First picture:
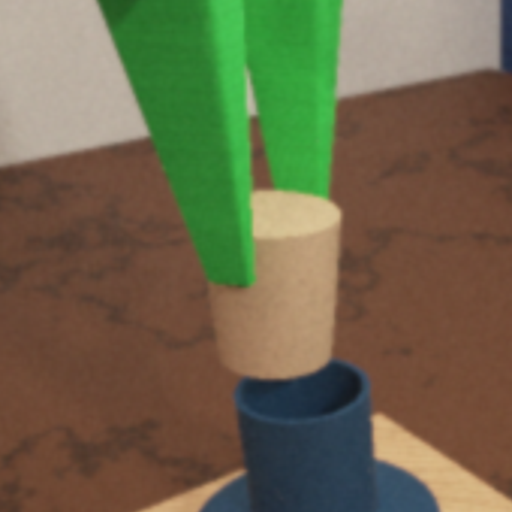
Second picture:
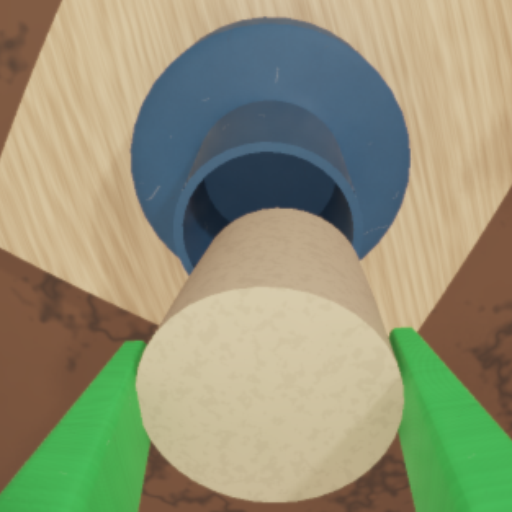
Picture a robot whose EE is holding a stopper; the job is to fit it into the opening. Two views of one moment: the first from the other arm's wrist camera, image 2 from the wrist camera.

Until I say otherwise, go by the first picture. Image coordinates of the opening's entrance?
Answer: x=302, y=388
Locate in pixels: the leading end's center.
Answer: x=275, y=352
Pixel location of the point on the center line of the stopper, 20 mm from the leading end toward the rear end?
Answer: x=272, y=281
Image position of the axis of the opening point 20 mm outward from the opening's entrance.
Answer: x=294, y=320
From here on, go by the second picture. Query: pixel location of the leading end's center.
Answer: x=281, y=285
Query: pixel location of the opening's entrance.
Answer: x=268, y=234
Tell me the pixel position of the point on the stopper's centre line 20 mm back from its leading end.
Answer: x=275, y=339
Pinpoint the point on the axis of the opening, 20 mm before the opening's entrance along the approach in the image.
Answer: x=266, y=282
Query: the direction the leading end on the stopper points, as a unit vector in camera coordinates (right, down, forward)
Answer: [0.05, -0.21, 0.98]
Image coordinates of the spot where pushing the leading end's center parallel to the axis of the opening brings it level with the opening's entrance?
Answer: x=280, y=259
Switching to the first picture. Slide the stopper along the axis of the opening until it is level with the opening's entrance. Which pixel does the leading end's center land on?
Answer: x=279, y=388
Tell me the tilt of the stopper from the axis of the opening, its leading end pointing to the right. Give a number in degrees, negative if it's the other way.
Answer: -4.3
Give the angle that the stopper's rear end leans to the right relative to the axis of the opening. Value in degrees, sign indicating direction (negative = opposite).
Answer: 4.3
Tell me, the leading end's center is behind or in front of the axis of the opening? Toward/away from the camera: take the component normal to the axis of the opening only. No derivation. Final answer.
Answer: behind
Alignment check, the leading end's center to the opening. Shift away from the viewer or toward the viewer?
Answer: toward
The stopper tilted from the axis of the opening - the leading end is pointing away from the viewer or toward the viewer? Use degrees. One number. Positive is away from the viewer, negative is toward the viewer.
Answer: -0.4
